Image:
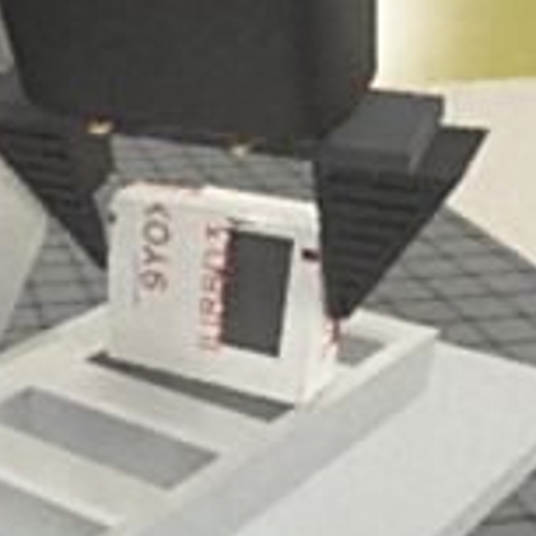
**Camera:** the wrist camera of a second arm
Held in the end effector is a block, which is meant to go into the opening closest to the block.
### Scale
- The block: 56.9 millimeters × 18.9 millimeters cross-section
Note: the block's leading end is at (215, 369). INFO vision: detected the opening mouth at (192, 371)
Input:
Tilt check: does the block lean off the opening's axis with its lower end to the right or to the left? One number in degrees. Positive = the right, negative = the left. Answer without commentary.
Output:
-0.8

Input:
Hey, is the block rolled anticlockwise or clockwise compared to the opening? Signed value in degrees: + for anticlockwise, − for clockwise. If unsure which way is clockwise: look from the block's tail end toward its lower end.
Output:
7.0

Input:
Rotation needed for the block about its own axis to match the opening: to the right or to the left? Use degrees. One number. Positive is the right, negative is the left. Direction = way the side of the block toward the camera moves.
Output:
-7.0
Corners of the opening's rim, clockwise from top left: (78, 355), (128, 330), (314, 387), (267, 418)
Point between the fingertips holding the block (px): (224, 280)
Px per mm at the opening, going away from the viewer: 1.6
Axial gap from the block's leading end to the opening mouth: 0.5 mm
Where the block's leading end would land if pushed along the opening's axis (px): (215, 371)
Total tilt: 1.6°
